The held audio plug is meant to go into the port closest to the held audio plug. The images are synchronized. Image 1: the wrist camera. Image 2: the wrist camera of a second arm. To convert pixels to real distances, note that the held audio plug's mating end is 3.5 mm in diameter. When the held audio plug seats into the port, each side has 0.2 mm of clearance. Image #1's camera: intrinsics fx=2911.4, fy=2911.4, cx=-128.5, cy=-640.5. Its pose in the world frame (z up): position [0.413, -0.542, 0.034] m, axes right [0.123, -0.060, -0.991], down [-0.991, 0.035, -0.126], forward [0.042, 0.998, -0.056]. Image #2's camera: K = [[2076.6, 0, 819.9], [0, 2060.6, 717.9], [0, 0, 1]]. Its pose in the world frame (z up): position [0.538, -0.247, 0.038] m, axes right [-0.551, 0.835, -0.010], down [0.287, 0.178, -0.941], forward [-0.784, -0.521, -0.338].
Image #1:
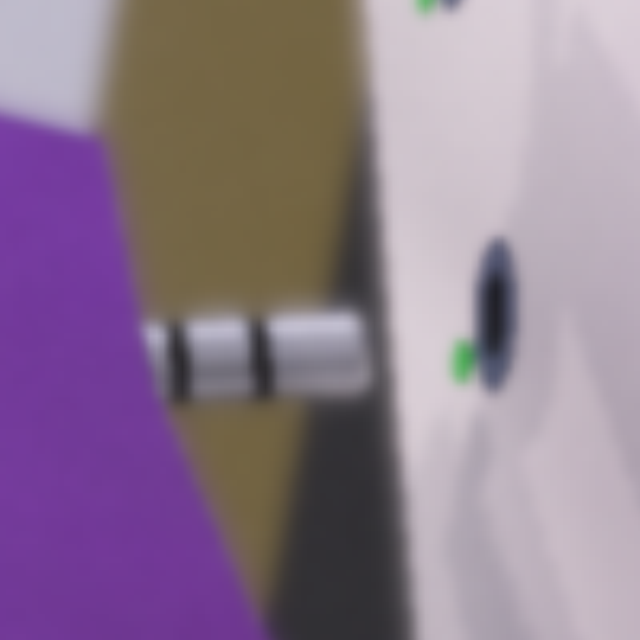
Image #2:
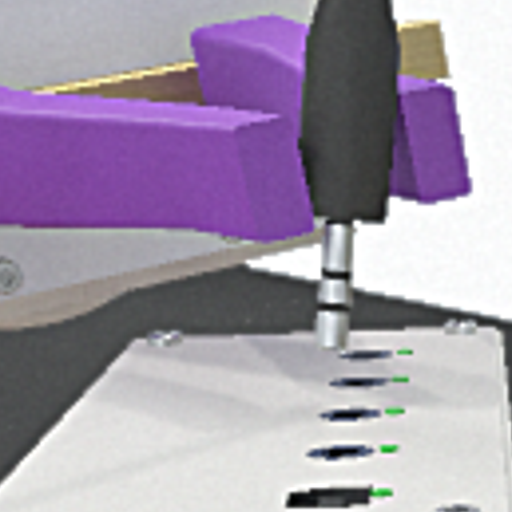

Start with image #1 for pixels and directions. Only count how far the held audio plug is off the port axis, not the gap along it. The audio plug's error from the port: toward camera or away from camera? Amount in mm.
Toward camera, 3 mm.
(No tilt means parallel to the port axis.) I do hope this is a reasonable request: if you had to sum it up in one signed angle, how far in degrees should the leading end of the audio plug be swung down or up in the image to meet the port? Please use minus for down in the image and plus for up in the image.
-9°
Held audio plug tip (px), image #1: [365, 353]
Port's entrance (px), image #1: [495, 314]
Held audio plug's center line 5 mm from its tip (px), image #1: [250, 359]
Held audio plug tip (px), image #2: [330, 350]
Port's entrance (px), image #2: [350, 414]
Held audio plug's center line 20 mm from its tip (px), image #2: [344, 163]
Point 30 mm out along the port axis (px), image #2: [325, 130]
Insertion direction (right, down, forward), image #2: [0.01, 0.94, 0.34]
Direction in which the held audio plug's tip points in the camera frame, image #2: [-0.13, 0.97, 0.23]
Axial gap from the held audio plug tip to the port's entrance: 7 mm
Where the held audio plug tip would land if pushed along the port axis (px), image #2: [336, 409]
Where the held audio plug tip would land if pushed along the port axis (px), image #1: [514, 369]
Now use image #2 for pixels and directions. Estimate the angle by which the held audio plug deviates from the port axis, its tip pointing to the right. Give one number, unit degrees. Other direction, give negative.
-9
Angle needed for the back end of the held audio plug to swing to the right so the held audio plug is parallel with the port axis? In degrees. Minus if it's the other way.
-9
